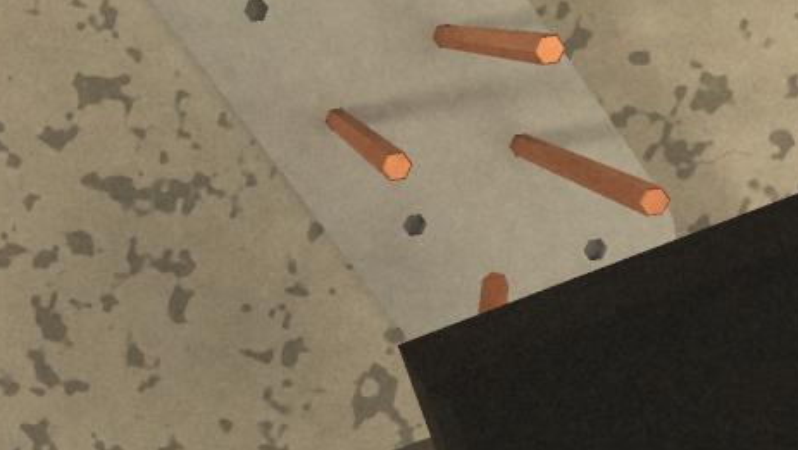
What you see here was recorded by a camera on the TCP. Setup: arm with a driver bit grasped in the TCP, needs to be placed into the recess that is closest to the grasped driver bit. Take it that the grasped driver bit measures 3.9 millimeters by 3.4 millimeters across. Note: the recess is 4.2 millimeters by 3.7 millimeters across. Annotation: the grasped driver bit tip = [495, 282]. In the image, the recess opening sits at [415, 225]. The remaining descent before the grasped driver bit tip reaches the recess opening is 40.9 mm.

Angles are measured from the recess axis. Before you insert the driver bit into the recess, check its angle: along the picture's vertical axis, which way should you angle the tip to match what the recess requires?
Down

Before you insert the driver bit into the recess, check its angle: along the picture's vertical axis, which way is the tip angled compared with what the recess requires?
Up

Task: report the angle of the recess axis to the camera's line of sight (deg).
12

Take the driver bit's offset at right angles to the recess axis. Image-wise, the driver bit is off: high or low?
Low

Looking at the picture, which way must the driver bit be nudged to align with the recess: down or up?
Up

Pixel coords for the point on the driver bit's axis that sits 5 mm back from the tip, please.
[493, 297]

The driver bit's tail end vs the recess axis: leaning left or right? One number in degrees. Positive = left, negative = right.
13

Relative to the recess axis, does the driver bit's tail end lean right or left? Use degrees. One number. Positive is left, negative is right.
13

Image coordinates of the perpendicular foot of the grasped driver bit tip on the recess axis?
[457, 266]

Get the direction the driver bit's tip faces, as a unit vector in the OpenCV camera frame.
[0.23, -0.51, 0.83]

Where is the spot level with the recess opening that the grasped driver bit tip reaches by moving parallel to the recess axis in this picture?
[447, 238]

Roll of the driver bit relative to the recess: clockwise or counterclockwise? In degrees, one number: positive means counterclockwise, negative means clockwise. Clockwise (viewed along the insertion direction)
-16

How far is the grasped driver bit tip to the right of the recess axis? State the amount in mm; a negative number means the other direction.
5.8
